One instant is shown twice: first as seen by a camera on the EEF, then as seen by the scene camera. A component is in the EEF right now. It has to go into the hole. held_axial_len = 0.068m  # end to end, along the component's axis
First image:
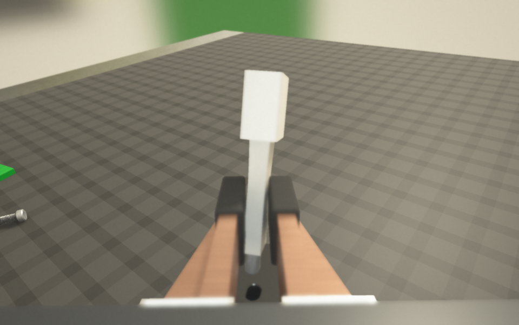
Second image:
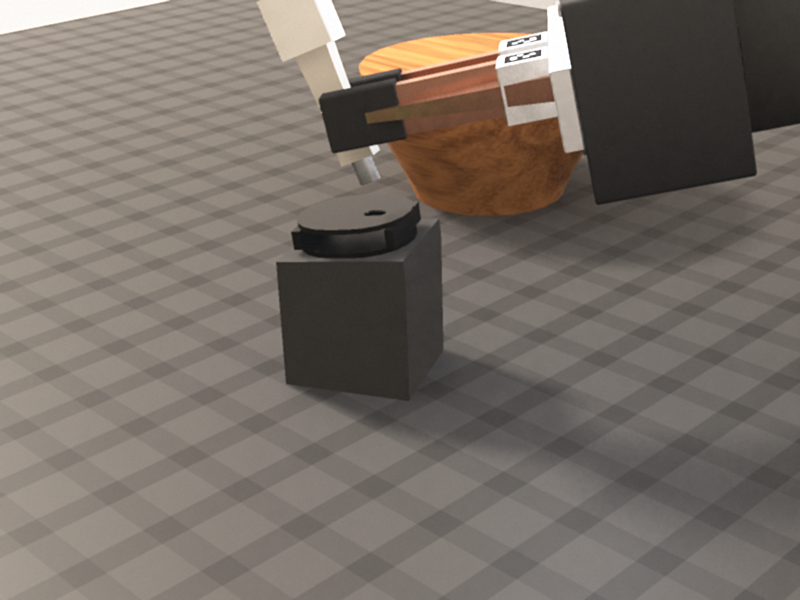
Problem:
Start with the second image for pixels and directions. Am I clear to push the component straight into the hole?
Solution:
Not yet. Tilt the component's back end 14° right and 9° closer to the camera, pivoting on its tip. Then guide it straight in.

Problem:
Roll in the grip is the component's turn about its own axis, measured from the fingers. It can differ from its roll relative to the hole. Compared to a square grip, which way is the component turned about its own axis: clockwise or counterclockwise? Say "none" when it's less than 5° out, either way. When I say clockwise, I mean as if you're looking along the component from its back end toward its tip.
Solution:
clockwise
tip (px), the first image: [252, 269]
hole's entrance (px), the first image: [253, 292]
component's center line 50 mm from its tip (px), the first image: [263, 130]
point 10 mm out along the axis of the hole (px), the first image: [252, 271]
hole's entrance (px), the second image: [375, 213]
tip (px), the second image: [370, 181]
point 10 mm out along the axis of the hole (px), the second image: [370, 185]
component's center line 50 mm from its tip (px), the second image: [311, 41]
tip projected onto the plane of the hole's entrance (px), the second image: [375, 212]
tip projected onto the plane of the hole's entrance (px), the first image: [253, 292]

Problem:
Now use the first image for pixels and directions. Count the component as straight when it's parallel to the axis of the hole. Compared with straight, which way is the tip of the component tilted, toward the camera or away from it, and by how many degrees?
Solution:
Toward the camera, 15°

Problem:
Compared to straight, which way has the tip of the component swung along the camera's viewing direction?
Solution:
Toward the camera
